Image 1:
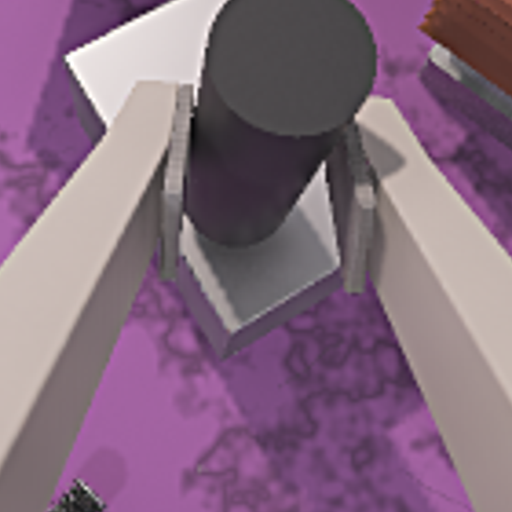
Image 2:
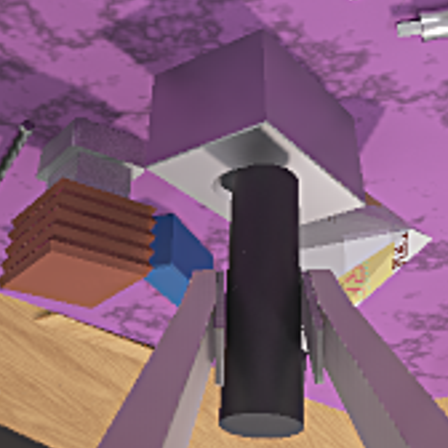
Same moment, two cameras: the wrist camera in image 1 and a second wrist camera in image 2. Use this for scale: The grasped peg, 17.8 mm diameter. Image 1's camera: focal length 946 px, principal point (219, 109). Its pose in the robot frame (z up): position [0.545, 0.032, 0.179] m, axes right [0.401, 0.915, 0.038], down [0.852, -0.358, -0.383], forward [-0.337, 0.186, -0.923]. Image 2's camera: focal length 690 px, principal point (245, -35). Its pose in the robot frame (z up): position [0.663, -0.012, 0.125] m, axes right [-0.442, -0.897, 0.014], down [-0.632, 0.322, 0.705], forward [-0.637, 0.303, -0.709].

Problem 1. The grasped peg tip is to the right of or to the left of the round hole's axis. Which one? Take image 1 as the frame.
Left
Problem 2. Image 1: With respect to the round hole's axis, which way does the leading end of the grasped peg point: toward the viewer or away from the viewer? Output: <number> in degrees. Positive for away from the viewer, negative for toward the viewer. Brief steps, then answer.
If it were straight, the grasped peg would be seen about 18° from end-on
It's seen about 16° from end-on
Its back end leans 18 - 16 = 2° toward the viewer, so its leading end points away from the viewer
Answer: +2
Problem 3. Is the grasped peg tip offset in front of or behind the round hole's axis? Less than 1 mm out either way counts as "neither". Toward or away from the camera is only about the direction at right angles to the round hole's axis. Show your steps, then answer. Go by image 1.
Image 1: leading end at (236, 191), round hole at (258, 135)
Image 2: leading end at (265, 182), round hole at (251, 186)
Let g be the gap along the axis, d the offset away from image 1's camera, and s the offset to the right in image 1
s ≈ -1.9 mm
In image 1 it looks -9.4 mm out along the axis: 0.37 g + 0.93 d + 0.02 s = -9.4
In image 2 it looks -1.1 mm out along the axis: 0.89 g + 0.45 d - 0.08 s = -1.1
Solving: g = 4.6 mm, d = -11.9 mm
Answer: In front
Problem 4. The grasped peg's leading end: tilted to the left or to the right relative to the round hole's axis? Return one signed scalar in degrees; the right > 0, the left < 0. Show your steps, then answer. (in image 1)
Leading end at (236, 191)
50 mm back along its center line: (283, 76)
If it were straight, that would be at (260, 53)
The difference has a component of 26.9 px to the right
At about 9.17 px/mm, that's 26.9 / 9.17 = 2.9 mm
Its back end leans asin(2.9 / 50) = 3° that way, so its leading end points to the left
Answer: -3
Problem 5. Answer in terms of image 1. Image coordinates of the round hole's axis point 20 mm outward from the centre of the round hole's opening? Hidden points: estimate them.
(269, 86)
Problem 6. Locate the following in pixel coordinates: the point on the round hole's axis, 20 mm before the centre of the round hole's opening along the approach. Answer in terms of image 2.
(252, 257)
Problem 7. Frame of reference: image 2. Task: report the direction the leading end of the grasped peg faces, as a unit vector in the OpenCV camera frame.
[0.04, -0.67, 0.74]
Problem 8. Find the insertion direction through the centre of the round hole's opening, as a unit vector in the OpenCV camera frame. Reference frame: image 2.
[-0.01, -0.71, 0.71]
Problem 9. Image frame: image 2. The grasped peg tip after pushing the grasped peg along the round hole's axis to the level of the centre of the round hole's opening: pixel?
(264, 166)
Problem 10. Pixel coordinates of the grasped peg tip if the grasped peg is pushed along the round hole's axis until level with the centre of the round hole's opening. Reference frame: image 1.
(234, 200)
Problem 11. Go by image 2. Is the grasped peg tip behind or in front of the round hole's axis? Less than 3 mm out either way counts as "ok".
In front
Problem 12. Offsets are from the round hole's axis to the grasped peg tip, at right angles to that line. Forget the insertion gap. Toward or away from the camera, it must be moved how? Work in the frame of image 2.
Away from the camera
